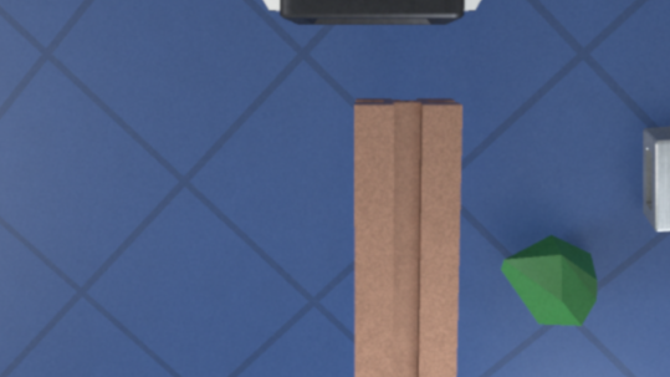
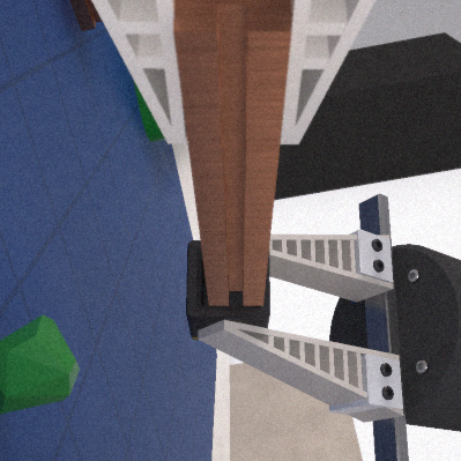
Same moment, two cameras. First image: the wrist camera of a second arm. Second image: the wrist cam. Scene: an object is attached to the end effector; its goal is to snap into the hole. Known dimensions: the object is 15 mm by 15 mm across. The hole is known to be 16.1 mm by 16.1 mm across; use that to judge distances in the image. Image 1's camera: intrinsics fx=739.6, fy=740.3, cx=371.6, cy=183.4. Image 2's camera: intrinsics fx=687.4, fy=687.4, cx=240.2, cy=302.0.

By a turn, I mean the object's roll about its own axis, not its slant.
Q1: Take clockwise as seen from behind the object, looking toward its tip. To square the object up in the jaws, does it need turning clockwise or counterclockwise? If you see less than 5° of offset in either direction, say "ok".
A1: ok
